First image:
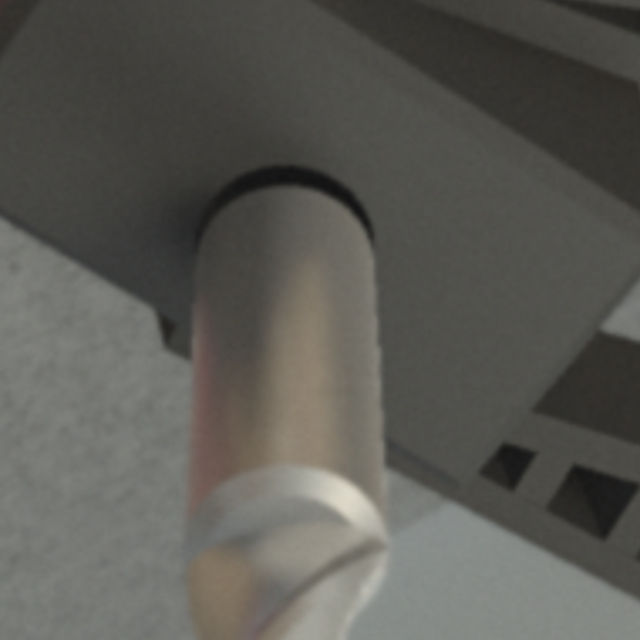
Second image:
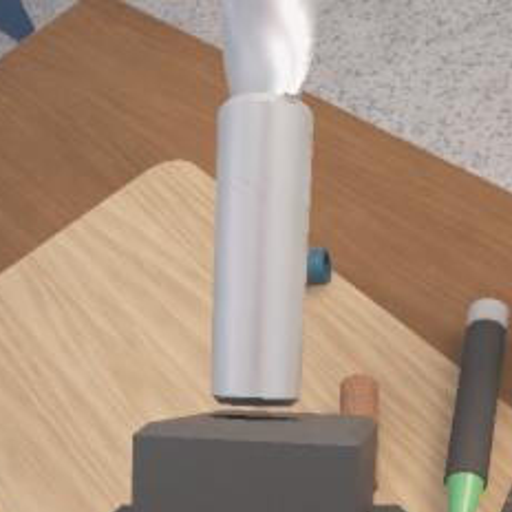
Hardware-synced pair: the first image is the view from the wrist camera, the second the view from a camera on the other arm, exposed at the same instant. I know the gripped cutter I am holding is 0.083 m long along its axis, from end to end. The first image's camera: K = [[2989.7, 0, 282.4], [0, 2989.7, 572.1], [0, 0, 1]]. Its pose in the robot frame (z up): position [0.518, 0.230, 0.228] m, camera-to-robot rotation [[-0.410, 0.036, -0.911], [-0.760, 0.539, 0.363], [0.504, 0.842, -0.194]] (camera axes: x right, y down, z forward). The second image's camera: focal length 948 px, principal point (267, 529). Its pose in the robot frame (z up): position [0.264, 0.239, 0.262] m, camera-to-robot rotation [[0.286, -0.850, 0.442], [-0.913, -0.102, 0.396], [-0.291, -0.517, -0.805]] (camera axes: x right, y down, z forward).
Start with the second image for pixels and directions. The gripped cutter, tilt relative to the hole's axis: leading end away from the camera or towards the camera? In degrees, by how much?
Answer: 0°

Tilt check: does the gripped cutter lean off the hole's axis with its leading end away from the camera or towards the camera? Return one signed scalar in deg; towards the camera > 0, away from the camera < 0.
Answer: 0

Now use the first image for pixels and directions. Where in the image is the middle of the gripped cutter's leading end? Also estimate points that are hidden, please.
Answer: (285, 257)

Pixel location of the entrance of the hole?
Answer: (285, 246)

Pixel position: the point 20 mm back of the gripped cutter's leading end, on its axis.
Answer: (285, 409)

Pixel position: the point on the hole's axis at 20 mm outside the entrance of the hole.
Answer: (285, 395)

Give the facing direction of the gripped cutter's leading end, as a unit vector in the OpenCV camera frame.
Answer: [0.00, -0.56, 0.83]

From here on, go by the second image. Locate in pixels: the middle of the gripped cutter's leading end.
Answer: (255, 405)

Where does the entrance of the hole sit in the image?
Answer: (255, 417)

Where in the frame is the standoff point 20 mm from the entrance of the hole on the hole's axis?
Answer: (260, 261)

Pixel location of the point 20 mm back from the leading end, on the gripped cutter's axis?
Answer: (260, 248)

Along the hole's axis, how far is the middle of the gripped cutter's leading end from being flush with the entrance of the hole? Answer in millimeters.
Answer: 2 mm

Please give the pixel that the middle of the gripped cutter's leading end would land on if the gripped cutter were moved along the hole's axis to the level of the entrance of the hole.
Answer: (254, 417)

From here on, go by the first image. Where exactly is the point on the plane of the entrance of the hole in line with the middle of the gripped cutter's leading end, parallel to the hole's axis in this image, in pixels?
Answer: (285, 246)
